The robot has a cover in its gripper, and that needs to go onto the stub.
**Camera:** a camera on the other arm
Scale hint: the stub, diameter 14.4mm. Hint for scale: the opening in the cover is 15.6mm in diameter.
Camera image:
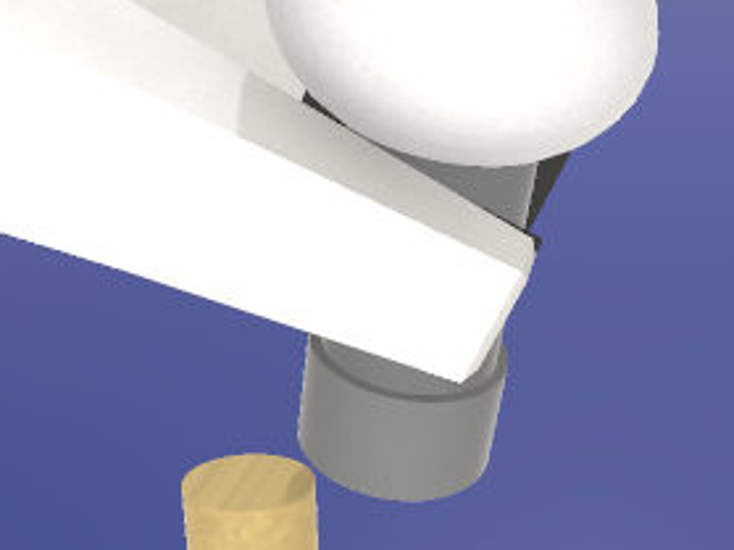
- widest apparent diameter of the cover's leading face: 192 px
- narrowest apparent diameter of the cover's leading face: 109 px
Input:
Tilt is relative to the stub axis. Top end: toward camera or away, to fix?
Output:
away
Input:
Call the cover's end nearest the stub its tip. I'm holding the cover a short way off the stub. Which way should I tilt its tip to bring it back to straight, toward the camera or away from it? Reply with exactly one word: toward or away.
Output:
toward
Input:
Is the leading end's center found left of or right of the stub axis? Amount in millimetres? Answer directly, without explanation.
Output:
16.0 mm right
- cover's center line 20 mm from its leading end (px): (419, 284)
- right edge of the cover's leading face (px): (487, 451)
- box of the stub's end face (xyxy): [181, 454, 314, 511]
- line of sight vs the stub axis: 65°
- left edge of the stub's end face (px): (181, 484)
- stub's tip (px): (248, 481)
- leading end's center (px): (393, 443)
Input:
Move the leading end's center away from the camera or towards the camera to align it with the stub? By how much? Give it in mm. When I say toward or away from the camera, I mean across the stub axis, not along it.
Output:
3.0 mm towards
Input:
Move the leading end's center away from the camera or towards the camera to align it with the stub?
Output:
towards
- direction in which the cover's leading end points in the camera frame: [-0.18, 0.75, 0.64]
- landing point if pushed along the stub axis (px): (393, 465)
